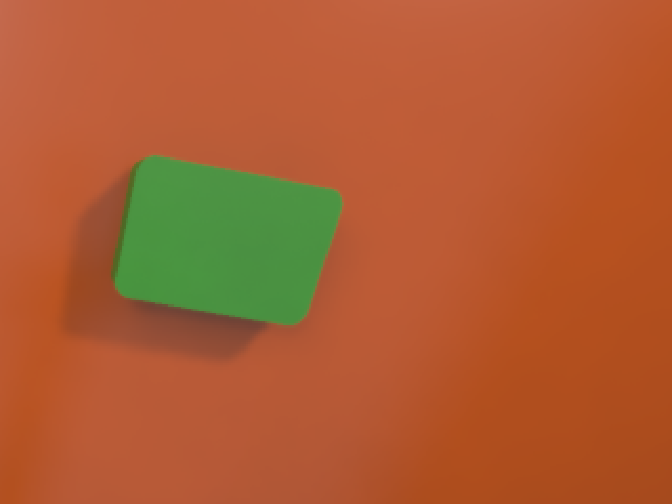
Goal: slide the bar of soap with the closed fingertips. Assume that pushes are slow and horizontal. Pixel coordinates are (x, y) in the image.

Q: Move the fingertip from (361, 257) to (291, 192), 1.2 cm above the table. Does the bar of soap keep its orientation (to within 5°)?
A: No
